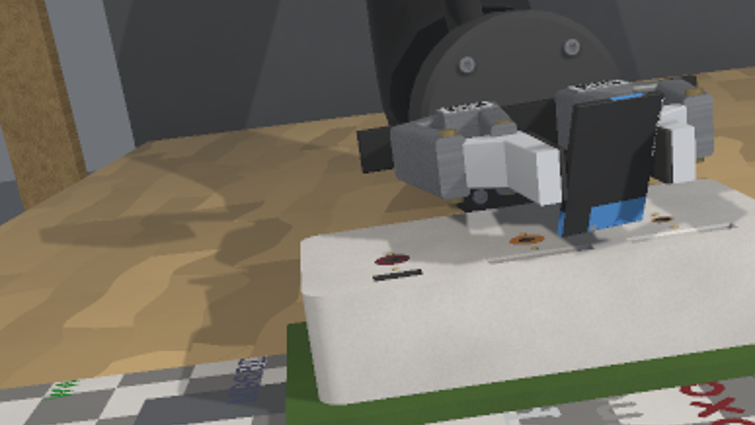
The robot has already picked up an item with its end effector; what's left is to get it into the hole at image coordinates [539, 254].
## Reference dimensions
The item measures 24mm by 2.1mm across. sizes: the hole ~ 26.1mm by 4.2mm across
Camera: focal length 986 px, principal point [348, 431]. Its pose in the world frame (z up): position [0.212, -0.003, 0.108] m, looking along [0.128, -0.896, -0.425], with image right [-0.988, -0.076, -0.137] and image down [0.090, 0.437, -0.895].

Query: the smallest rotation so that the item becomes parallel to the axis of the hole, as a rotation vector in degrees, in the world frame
[10, 8, 0]
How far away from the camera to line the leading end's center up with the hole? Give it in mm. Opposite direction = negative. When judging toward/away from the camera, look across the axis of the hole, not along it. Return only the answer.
+2.2
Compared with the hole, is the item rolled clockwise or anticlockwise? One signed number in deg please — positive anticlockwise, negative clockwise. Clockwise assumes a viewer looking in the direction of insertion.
+20
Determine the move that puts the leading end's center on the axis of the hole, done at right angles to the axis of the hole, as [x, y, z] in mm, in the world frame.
[14.8, -3.9, 0.0]
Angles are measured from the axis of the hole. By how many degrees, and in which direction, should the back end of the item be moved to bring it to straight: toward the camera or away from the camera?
9°, away from the camera
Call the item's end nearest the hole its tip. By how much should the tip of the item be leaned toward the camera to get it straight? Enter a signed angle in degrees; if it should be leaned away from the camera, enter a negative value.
9°
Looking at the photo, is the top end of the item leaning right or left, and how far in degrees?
Right, 9°
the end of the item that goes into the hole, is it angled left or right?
left
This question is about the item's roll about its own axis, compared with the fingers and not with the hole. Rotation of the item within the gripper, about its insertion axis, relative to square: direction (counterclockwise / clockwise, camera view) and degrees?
counterclockwise, 19°
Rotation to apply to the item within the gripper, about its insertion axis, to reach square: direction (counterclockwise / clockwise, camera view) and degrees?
clockwise, 19°
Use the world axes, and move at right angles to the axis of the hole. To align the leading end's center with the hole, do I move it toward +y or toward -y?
-y
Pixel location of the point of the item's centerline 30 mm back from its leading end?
[618, 106]
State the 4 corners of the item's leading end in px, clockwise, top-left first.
[556, 234], [637, 217], [642, 220], [561, 237]
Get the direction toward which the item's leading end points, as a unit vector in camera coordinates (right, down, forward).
[0.01, 0.81, 0.59]
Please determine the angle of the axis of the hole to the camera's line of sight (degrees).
74 degrees
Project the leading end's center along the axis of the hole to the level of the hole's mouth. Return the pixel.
[600, 251]
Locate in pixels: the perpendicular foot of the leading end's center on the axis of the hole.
[538, 230]
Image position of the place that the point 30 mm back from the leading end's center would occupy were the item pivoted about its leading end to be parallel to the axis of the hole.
[596, 102]
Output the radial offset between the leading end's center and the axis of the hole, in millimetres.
15.3 mm
